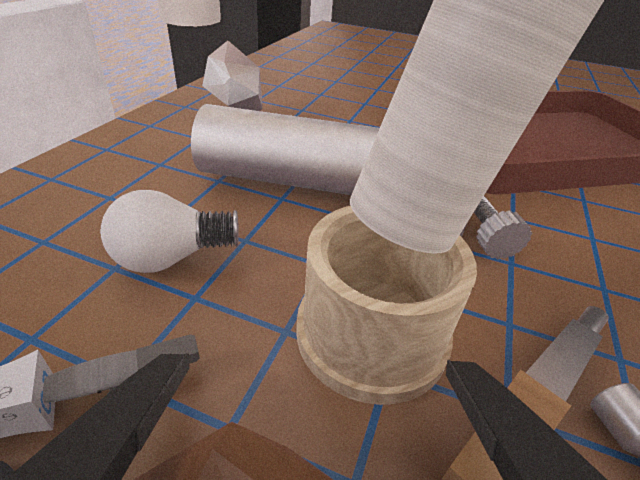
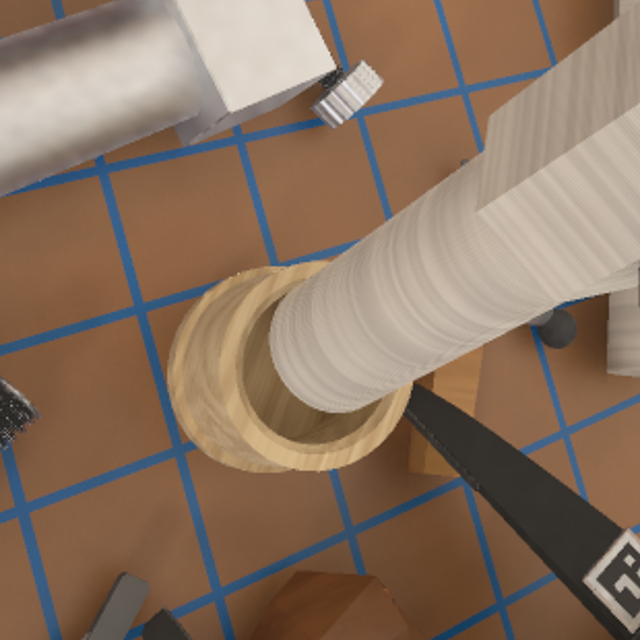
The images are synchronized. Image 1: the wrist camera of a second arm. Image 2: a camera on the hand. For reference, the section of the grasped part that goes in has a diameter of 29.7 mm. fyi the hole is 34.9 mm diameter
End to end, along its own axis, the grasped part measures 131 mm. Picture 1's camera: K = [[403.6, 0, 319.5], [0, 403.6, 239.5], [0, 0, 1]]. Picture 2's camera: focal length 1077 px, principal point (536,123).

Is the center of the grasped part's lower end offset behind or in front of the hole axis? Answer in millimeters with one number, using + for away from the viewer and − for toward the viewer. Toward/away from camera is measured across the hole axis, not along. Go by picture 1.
3.8

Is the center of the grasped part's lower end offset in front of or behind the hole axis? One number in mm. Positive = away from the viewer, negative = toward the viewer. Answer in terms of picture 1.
3.8

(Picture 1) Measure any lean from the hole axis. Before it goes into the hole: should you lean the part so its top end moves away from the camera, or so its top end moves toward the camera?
toward

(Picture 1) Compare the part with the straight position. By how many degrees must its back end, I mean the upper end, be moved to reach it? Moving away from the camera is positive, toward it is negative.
-11°

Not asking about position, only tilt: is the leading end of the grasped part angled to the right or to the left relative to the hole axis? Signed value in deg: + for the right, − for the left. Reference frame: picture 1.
-12

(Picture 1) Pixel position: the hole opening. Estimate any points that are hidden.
(391,250)

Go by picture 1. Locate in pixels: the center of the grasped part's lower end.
(401,218)

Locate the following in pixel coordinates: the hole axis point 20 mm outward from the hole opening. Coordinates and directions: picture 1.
(405,188)

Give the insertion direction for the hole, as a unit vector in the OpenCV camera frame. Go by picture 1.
[-0.07, 0.77, 0.63]

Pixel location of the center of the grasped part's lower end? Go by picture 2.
(333,344)

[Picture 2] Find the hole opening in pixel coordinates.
(322,363)

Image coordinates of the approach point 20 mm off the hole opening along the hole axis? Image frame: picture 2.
(357,361)

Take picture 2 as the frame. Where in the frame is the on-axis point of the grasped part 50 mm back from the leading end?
(462,264)

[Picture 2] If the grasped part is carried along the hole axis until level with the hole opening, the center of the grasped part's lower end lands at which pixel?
(319,346)

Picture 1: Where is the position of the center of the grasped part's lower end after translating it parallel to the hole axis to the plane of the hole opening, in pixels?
(395,242)

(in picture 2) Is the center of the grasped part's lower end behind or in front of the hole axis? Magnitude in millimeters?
in front, 0.5 mm
